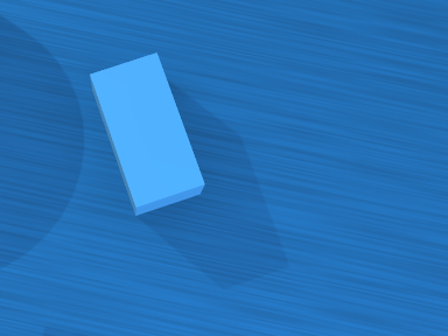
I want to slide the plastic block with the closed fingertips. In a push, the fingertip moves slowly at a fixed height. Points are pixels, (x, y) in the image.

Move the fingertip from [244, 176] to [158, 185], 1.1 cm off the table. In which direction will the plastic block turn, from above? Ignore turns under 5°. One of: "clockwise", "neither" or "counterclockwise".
clockwise
